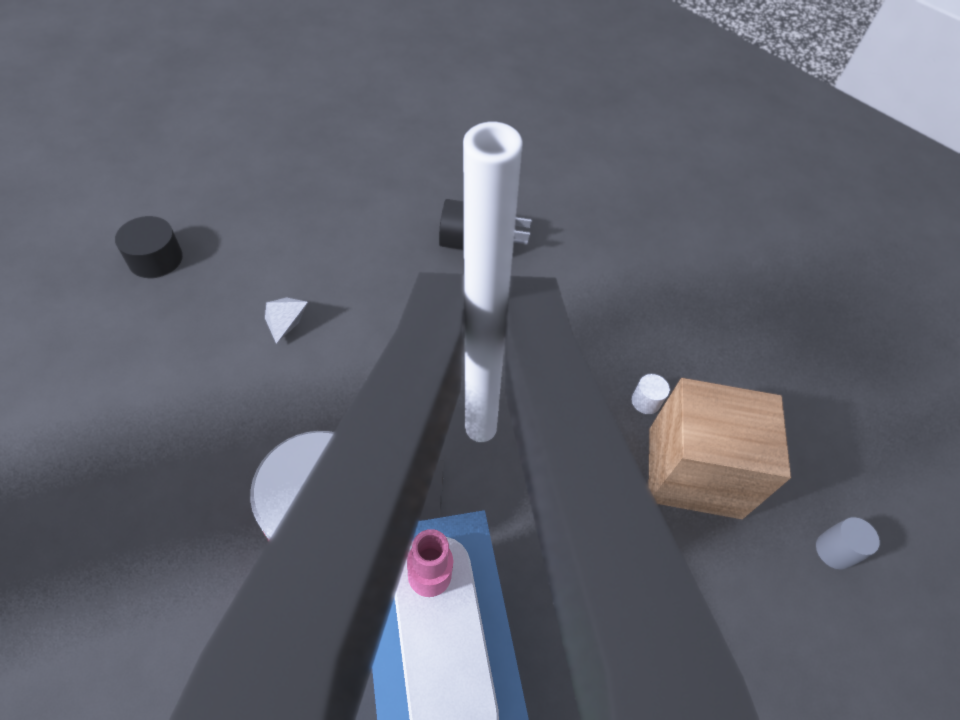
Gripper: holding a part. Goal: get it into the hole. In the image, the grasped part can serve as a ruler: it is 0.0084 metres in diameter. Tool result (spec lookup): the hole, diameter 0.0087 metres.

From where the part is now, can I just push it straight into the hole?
Not yet. Tilt the part's upper end 3° right and 2° farther from the camera, pivoting on its tip. Move the part 11.4 mm left and 15.6 mm closer to the camera. Then slide it straight in.

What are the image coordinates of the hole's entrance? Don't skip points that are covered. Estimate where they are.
[430, 547]

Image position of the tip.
[481, 427]

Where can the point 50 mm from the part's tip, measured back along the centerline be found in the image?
[485, 323]

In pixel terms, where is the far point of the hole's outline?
[432, 534]

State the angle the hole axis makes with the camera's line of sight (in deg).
18°

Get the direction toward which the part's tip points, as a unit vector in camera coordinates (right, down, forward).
[-0.02, 0.52, 0.85]

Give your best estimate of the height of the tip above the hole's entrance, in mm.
57.8 mm

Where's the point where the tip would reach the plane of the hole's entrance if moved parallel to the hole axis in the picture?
[468, 505]

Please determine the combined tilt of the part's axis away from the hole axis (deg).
4°
